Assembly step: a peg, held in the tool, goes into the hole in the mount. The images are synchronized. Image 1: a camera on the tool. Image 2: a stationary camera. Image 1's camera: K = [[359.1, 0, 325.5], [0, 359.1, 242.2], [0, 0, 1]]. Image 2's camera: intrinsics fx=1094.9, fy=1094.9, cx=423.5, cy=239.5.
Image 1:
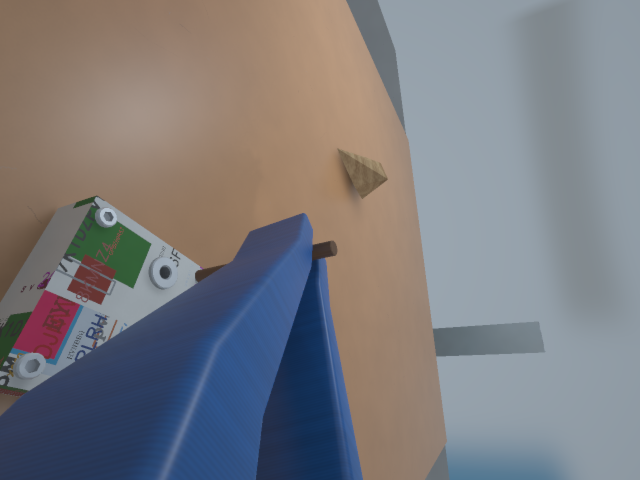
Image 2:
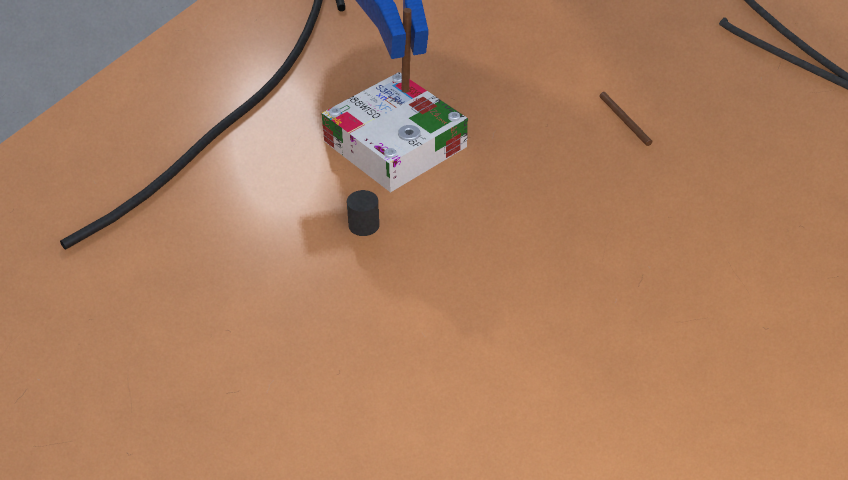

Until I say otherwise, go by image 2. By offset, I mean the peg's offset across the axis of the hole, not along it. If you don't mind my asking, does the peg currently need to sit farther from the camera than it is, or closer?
closer
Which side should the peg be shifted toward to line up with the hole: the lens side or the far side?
the lens side
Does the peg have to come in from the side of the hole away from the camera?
Yes
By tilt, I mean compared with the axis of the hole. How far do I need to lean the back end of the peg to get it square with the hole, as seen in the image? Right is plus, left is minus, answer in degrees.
-2.2°
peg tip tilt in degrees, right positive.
-2.2
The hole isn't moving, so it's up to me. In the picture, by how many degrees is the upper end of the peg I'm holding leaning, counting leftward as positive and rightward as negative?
-2.2°
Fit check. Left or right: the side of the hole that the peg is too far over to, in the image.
Left
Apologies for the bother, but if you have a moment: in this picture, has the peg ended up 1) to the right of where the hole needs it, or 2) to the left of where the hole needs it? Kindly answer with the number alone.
2
